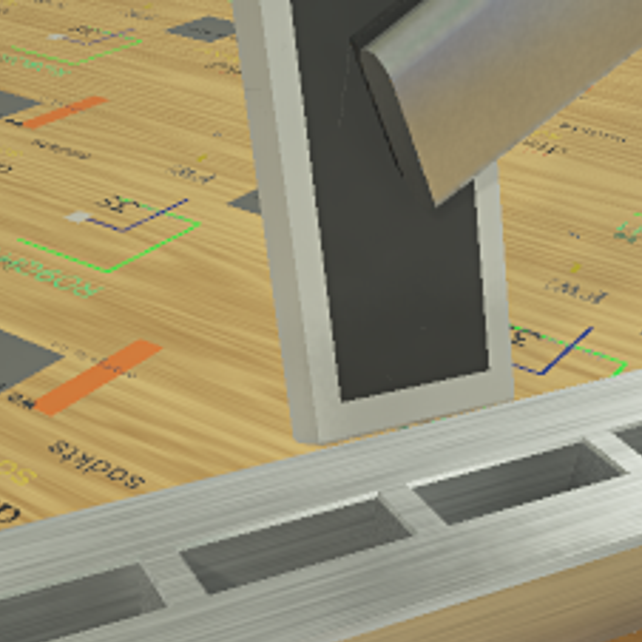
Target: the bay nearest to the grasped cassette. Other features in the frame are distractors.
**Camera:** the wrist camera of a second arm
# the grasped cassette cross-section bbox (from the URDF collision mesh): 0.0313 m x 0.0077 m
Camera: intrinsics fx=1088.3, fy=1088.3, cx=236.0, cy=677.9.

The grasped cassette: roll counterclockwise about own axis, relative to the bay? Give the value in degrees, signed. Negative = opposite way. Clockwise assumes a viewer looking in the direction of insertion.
0
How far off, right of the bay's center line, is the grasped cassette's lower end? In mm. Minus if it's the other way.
14
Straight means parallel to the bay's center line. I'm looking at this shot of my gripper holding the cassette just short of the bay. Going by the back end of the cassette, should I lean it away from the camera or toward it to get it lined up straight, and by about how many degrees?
Toward the camera, 23°
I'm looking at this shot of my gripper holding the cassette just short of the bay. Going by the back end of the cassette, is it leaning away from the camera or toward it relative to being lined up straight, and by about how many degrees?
Away from the camera, 23°
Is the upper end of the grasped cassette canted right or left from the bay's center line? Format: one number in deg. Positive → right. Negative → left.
-14
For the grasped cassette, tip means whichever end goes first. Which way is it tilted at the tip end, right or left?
right
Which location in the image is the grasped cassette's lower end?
(405, 422)
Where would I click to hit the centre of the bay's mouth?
(297, 540)
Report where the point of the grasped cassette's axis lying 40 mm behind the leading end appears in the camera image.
(371, 105)
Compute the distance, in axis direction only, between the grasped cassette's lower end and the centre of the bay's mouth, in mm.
21 mm
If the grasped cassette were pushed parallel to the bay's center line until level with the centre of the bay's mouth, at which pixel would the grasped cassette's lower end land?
(387, 543)
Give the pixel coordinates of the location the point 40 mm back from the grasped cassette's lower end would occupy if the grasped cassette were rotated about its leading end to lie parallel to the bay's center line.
(452, 114)
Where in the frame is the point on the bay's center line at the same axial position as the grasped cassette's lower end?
(307, 419)
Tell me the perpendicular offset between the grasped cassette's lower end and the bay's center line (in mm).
14 mm
